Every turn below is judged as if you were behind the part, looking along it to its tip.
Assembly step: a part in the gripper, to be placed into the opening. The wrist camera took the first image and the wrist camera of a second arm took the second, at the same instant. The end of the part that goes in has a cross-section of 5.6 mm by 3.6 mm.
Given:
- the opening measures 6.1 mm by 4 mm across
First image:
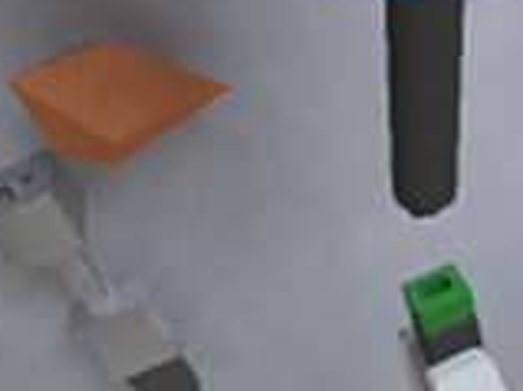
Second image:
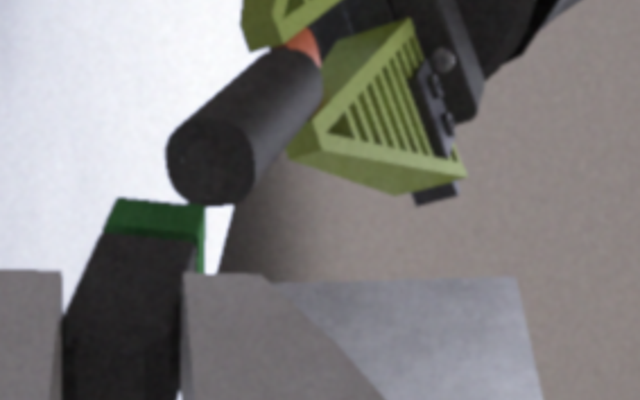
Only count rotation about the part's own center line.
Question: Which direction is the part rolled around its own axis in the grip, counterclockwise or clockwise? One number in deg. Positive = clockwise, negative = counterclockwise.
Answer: -14
